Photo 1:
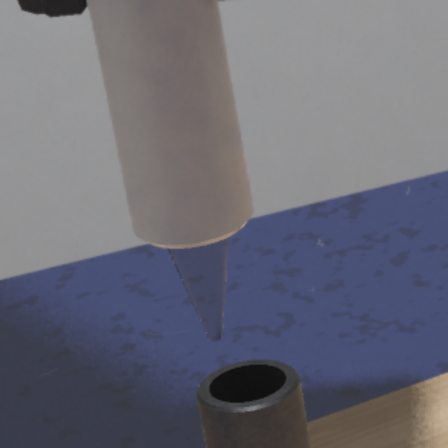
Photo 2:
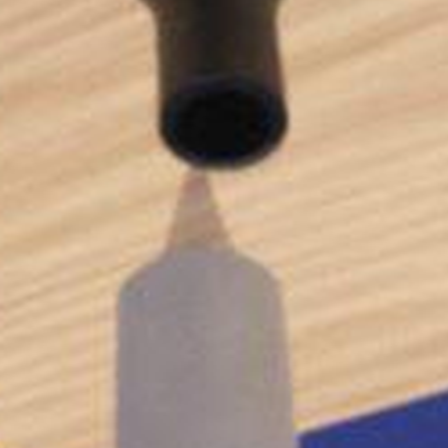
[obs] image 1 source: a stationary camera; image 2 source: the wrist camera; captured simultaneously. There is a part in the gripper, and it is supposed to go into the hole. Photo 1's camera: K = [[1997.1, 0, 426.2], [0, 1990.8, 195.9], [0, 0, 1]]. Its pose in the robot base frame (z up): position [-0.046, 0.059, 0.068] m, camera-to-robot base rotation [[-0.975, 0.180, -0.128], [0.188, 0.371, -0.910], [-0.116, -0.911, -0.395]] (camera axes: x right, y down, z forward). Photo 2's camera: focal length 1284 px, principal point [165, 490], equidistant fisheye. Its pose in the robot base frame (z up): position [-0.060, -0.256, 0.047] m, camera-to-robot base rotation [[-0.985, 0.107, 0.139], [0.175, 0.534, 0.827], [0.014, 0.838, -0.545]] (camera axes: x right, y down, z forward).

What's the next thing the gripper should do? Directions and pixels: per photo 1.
Shift the part 3 mm to the right and 1 mm nearer to the camera. Then push it straight in.
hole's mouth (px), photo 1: [247, 383]
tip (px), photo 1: [215, 338]
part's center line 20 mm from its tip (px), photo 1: [189, 196]
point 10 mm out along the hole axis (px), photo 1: [235, 314]
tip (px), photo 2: [195, 172]
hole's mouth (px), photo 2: [223, 127]
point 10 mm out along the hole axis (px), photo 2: [228, 194]
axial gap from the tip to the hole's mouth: 7 mm
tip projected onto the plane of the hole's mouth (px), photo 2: [193, 126]
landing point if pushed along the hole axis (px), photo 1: [224, 385]
